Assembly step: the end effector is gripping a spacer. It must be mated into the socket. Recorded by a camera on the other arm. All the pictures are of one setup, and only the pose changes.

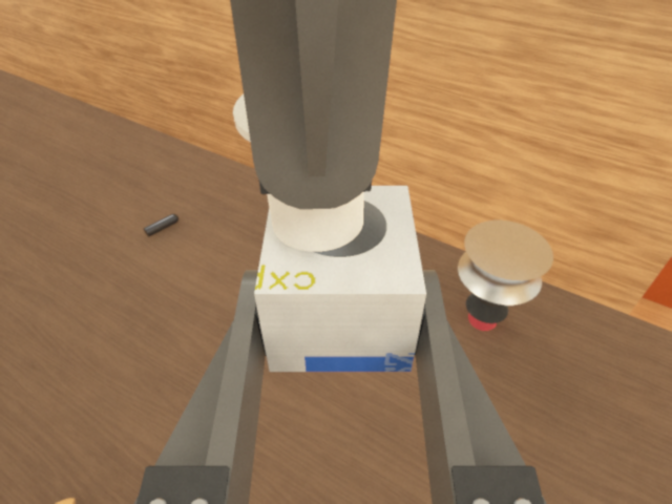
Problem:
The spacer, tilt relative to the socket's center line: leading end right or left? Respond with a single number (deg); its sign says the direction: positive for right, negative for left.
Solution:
1
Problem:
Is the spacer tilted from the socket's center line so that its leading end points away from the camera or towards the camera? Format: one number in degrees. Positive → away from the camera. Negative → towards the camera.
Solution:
0
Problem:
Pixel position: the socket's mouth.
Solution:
(339, 224)
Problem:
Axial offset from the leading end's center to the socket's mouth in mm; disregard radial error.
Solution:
1.4 mm

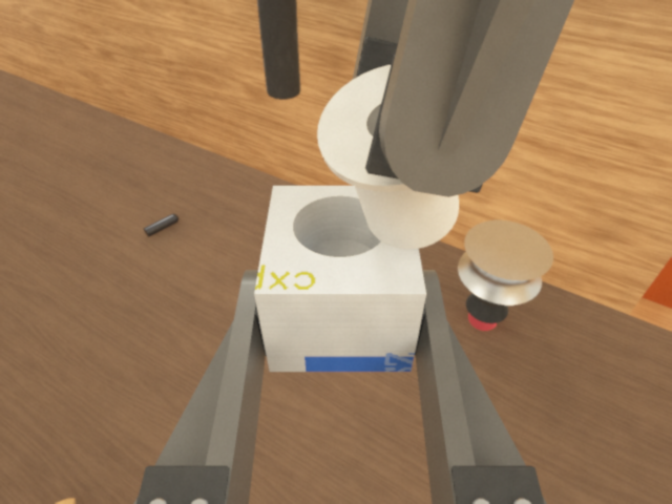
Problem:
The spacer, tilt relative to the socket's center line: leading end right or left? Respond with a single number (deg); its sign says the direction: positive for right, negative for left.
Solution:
12
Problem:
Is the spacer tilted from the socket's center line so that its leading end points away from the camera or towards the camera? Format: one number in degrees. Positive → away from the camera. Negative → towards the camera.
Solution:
18
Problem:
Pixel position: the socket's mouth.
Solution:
(339, 224)
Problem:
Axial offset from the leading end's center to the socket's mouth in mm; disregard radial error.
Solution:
4.6 mm

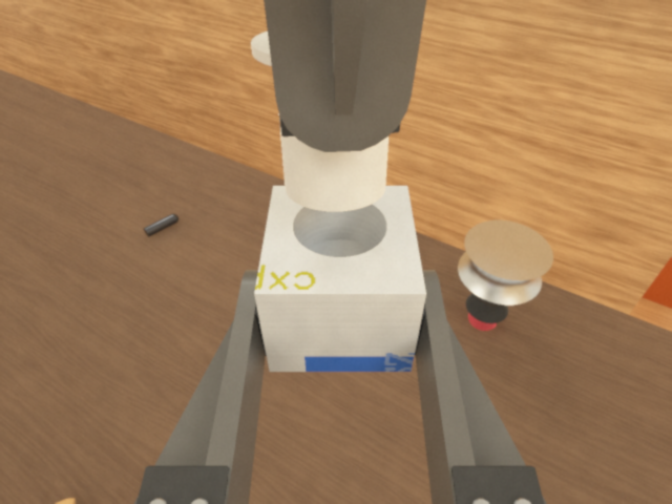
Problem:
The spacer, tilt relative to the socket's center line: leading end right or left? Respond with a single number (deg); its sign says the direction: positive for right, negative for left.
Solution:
0
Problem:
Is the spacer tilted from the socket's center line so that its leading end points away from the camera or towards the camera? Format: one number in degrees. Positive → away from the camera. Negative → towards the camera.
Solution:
-7
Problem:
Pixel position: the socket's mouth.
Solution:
(339, 224)
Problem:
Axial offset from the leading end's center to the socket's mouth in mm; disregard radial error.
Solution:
14.7 mm

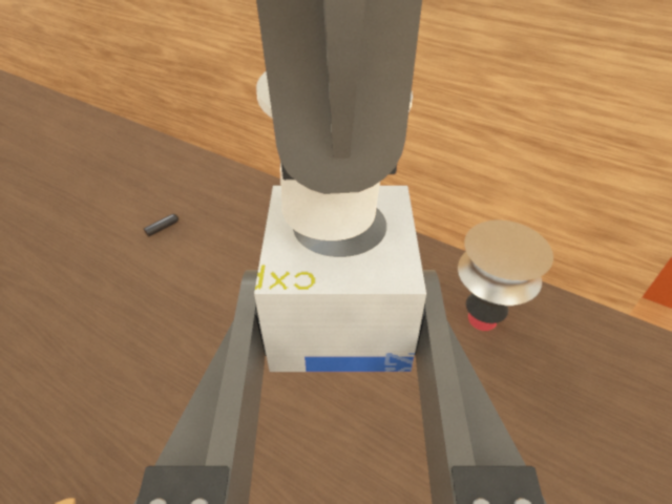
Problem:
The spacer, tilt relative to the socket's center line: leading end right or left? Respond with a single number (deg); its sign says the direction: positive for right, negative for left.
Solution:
-3
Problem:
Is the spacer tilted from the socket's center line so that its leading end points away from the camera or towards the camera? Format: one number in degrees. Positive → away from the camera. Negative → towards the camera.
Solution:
0
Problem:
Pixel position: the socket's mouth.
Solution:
(339, 224)
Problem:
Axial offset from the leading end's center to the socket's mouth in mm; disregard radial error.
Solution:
5.5 mm

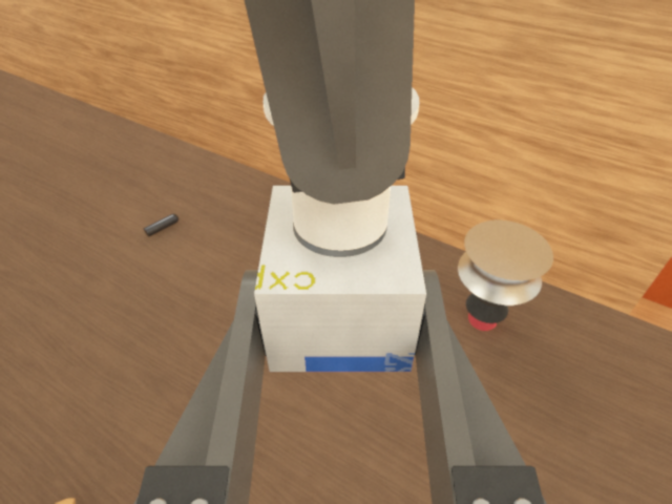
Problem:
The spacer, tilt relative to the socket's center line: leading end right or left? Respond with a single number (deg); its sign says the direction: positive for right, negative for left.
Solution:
0
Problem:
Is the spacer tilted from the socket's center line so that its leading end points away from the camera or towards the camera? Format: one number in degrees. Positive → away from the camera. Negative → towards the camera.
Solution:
-1
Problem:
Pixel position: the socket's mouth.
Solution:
(339, 224)
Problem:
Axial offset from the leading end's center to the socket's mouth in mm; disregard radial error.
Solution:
4.0 mm

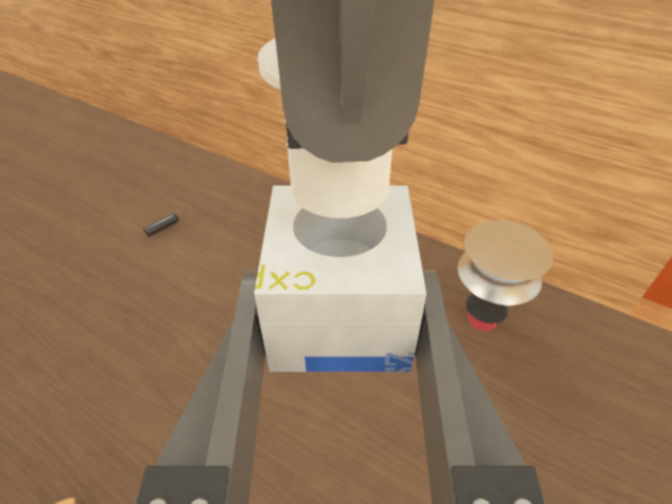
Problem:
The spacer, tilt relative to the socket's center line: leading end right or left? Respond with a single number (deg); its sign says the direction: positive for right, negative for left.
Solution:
0
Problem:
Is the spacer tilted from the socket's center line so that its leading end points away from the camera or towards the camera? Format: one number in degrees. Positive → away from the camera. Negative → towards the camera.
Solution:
0
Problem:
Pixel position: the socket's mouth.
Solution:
(339, 224)
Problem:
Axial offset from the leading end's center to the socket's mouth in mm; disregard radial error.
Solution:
12.1 mm

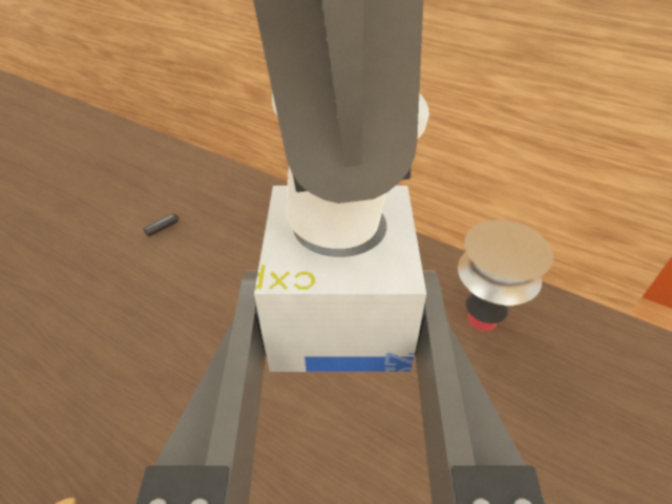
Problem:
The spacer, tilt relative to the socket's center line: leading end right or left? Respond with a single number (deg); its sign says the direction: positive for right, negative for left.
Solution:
-8
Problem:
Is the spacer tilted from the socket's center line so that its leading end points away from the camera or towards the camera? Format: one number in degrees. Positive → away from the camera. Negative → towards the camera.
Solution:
3
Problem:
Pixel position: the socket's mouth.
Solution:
(339, 224)
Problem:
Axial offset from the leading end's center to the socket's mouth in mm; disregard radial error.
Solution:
4.6 mm

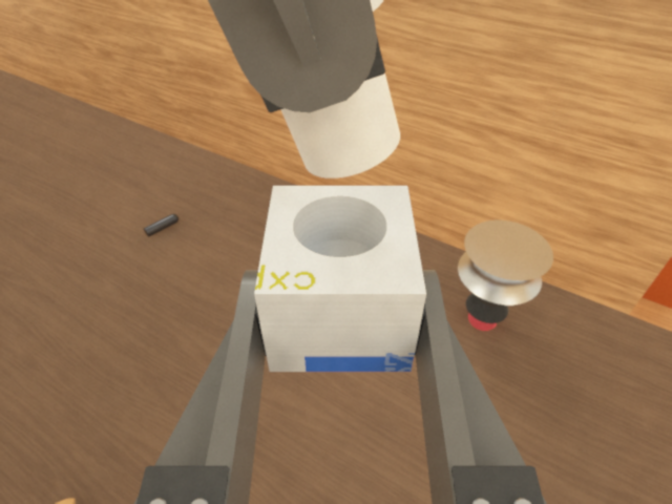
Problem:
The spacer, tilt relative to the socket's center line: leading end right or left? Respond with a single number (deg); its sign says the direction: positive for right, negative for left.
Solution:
18
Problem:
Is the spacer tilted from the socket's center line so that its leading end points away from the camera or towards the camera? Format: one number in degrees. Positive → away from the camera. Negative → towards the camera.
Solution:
0
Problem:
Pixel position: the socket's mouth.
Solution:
(339, 224)
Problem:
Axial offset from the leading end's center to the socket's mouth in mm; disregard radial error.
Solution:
21.1 mm
